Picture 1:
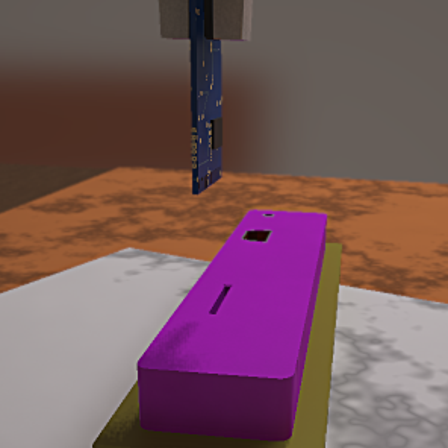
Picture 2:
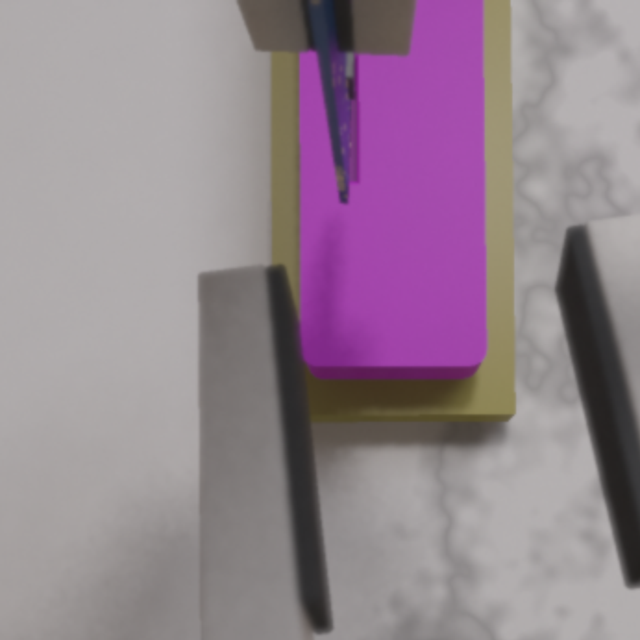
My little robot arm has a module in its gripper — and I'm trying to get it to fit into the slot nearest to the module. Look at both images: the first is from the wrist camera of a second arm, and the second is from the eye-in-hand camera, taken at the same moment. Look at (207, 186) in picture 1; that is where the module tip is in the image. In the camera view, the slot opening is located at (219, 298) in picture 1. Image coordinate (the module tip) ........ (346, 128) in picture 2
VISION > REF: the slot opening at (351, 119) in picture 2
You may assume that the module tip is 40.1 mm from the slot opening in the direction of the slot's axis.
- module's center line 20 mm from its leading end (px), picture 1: (207, 112)
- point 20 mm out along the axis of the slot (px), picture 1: (219, 238)
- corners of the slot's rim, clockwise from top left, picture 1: (224, 284), (230, 285), (214, 313), (207, 313)
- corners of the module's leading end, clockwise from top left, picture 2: (343, 52), (352, 53), (348, 204), (339, 204)
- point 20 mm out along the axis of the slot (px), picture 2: (347, 75)
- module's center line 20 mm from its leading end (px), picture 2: (340, 73)
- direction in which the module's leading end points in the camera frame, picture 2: [-0.03, 0.03, 1.00]
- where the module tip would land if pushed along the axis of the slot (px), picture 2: (354, 206)
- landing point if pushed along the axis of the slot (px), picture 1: (208, 319)
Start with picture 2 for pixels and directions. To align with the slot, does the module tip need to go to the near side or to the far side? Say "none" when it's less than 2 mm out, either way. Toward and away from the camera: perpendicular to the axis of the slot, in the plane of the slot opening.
far side
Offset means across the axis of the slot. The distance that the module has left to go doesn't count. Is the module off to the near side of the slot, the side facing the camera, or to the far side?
near
